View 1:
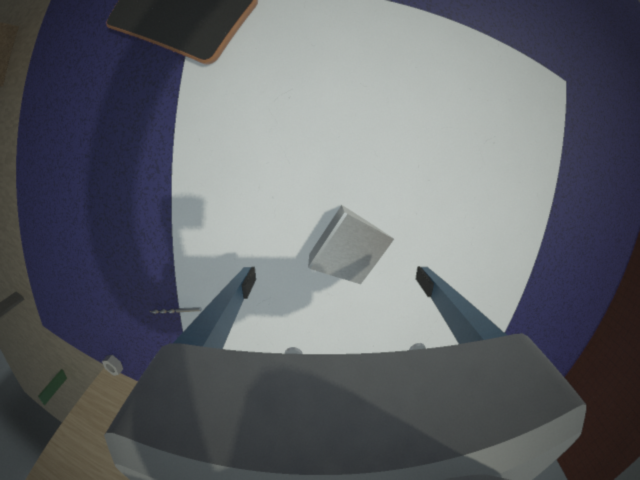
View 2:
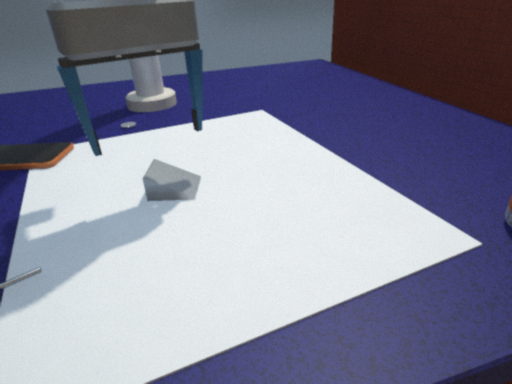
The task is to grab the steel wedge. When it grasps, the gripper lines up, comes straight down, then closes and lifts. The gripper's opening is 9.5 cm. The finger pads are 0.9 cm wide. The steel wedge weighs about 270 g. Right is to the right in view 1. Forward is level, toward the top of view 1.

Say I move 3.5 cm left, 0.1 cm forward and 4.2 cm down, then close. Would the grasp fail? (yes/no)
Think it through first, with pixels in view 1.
Open fingertips: (224, 246) and (351, 246)
Their height above the table: 1.5 cm
Way in: a finger hits the steel wedge at (353, 242).
Answer: yes
